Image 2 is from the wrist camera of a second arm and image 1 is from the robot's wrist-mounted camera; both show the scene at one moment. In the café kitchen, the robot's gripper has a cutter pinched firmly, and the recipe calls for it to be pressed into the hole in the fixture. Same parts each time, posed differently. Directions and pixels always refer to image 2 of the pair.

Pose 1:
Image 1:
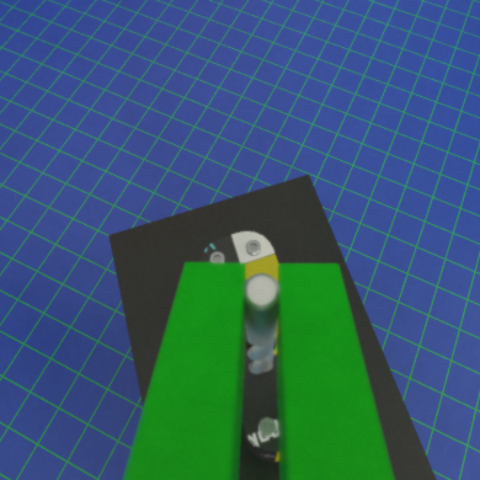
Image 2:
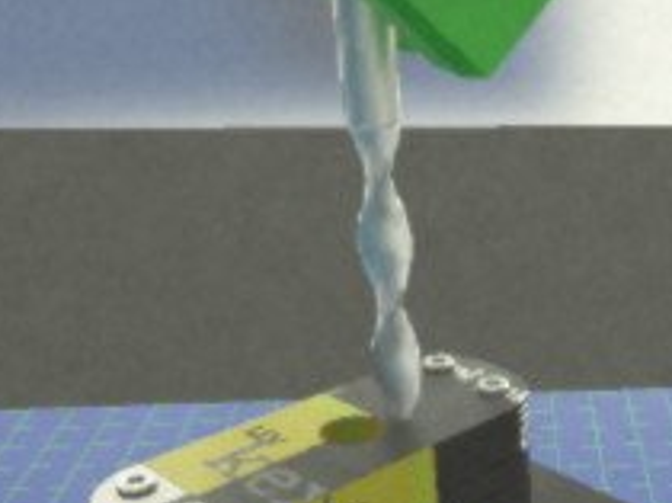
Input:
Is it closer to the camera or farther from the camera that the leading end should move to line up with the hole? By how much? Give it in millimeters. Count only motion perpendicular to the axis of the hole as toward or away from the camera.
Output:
1.6 mm closer
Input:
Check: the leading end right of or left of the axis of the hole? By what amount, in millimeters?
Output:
5.5 mm right
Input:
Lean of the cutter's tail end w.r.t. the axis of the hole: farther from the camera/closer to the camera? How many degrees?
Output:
0°
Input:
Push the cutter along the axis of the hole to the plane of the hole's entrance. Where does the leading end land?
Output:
(400, 419)

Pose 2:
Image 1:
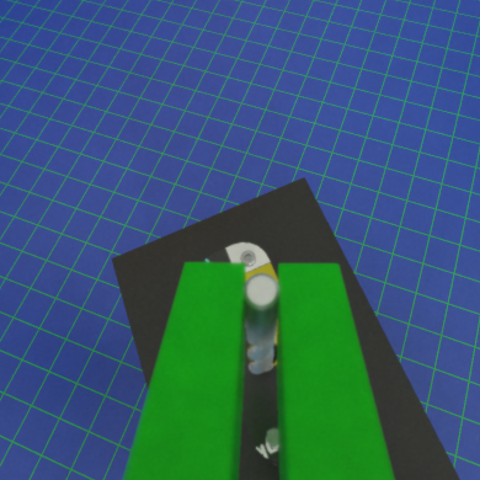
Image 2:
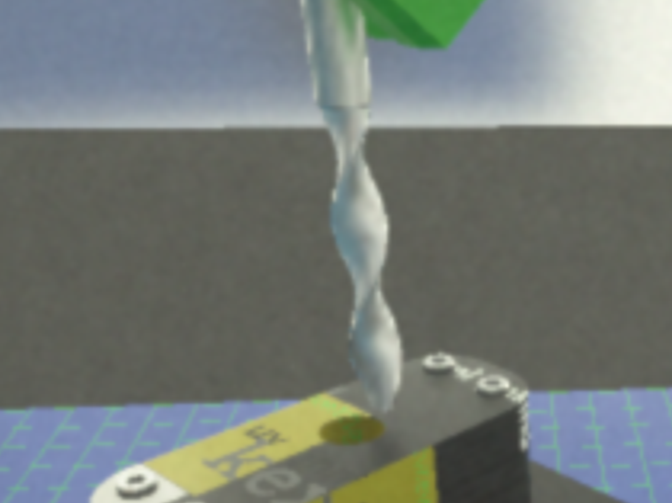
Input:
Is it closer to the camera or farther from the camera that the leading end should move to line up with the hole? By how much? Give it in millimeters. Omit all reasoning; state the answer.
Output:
0.5 mm closer
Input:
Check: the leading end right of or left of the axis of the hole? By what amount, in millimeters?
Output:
3.6 mm right
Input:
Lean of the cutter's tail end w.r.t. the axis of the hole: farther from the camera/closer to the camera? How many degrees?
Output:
5° farther
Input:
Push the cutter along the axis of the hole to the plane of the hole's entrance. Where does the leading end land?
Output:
(383, 425)

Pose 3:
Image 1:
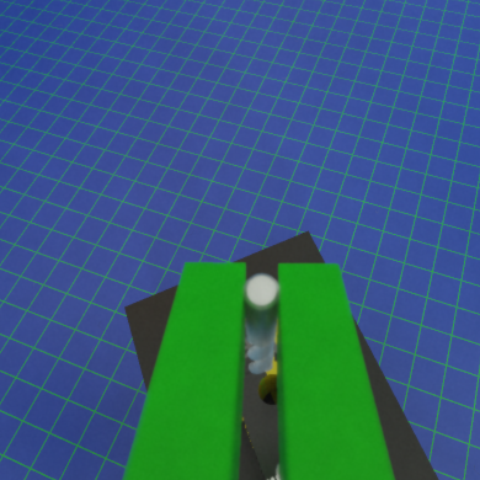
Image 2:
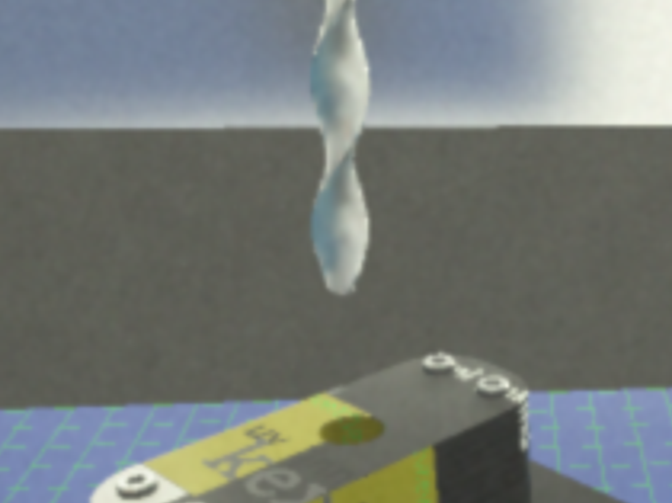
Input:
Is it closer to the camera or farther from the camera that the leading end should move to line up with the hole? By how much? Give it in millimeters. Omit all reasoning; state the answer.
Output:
1.8 mm farther
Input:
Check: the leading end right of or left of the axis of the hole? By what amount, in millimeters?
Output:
0.4 mm right
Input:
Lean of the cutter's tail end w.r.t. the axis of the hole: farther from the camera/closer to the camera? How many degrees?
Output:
6° farther
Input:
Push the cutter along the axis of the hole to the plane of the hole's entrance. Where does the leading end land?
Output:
(356, 437)

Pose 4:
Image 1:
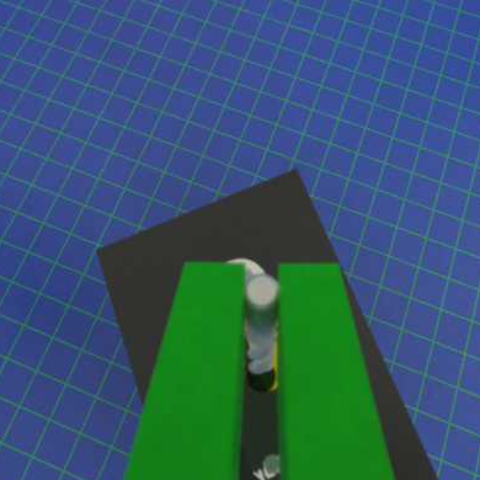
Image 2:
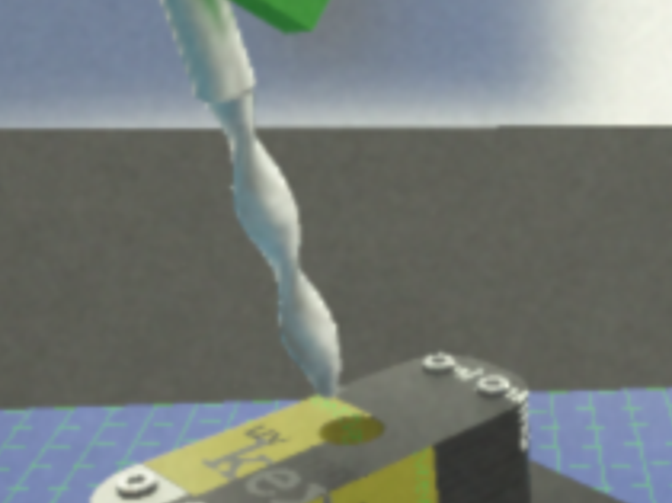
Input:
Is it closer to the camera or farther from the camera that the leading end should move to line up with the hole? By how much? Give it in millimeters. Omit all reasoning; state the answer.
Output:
0.5 mm farther
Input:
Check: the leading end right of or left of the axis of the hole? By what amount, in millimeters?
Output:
2.2 mm left
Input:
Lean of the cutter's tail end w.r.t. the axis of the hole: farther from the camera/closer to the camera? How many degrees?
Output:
2° closer
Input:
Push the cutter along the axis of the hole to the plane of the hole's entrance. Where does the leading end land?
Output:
(332, 434)

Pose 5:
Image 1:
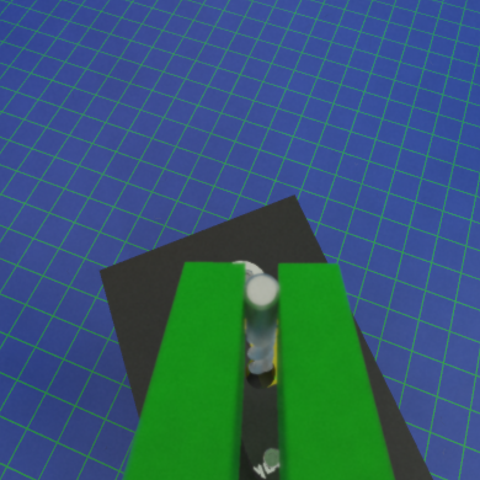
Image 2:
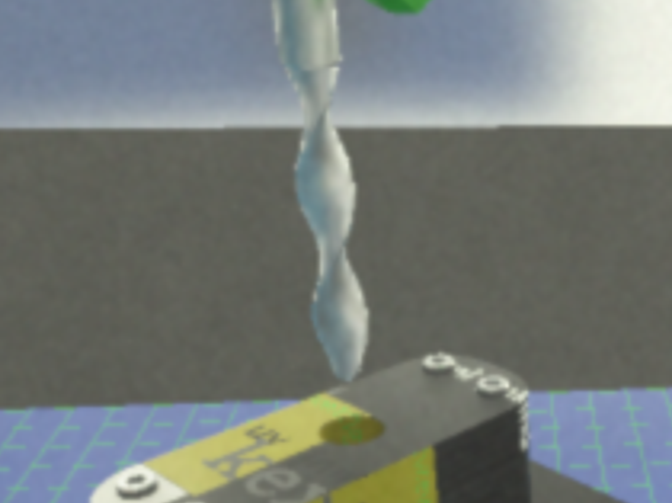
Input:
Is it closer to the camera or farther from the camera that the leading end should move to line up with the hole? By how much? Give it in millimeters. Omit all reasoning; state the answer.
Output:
0.0 mm
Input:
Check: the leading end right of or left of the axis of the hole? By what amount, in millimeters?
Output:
0.0 mm
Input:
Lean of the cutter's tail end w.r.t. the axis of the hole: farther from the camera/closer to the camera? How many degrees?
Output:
0°
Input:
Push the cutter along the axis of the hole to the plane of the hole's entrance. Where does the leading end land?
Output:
(352, 430)

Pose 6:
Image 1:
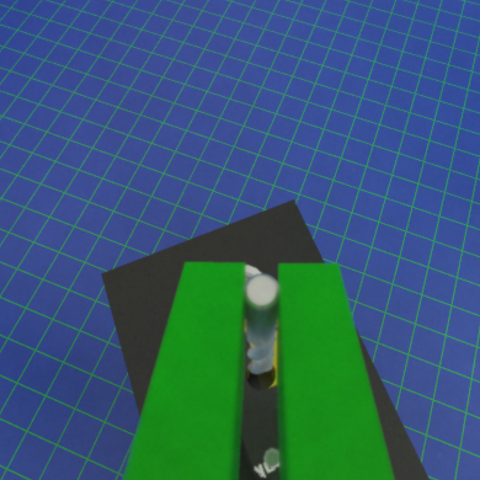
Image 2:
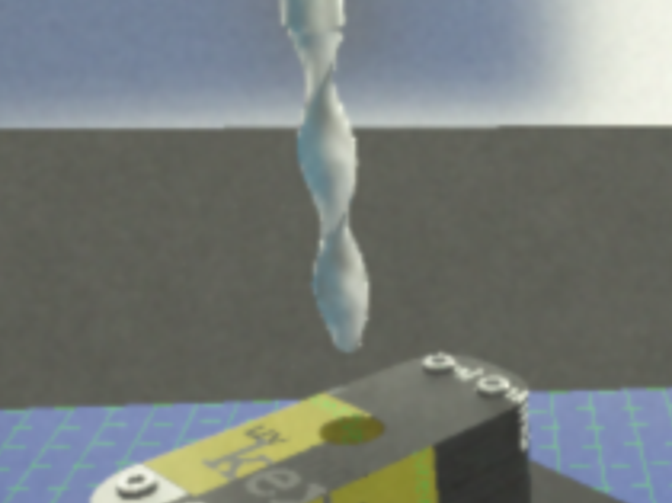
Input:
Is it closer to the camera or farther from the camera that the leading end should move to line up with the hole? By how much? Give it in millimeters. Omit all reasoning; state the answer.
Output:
0.1 mm farther
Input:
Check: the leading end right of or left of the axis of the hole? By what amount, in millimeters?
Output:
0.4 mm right
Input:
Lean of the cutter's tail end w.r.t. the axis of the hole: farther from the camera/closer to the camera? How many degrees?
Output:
0°
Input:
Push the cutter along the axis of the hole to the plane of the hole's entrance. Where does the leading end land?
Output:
(356, 430)
